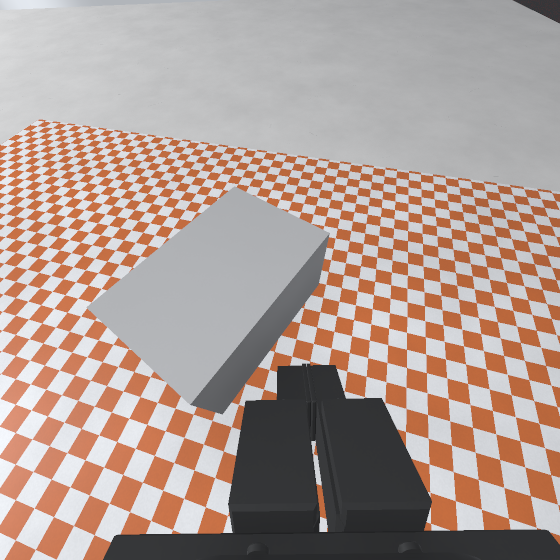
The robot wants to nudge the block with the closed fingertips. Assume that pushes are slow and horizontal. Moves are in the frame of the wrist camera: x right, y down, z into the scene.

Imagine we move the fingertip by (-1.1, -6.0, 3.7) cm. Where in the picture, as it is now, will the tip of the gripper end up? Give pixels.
(282, 263)

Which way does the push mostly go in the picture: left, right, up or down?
up

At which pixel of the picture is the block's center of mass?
(228, 293)

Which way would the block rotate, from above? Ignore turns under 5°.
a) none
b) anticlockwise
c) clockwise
b
